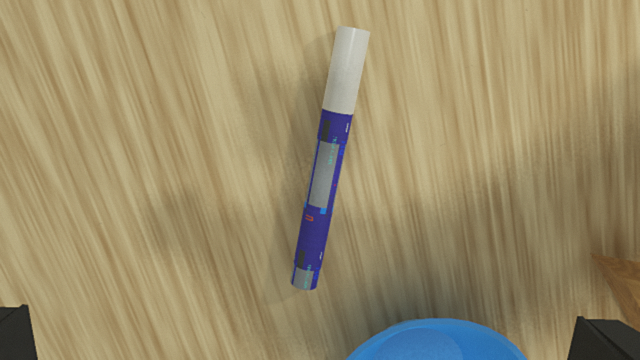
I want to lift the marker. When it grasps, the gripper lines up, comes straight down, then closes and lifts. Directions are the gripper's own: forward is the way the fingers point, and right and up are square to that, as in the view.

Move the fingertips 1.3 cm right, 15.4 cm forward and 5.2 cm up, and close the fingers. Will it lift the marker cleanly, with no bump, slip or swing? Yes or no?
Yes

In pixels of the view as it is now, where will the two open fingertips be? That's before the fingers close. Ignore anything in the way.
(238, 46) and (442, 53)
